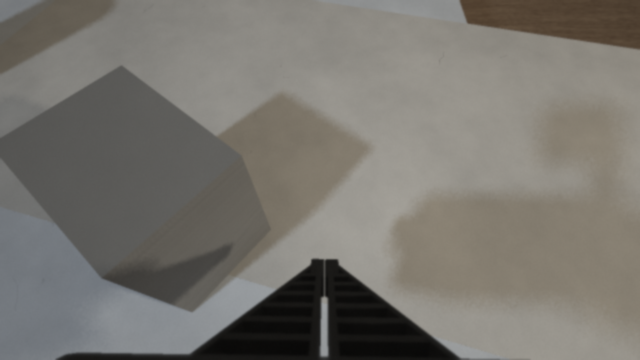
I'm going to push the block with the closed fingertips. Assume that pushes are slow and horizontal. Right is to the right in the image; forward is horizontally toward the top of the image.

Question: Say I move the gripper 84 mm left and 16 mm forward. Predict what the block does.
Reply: It slides, and turns clockwise by about 25° (seen from above).

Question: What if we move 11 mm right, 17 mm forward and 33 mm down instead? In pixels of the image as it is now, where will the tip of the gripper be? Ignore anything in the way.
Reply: (344, 252)

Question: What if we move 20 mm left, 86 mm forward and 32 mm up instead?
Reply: (279, 60)

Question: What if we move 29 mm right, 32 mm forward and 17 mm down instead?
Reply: (382, 213)
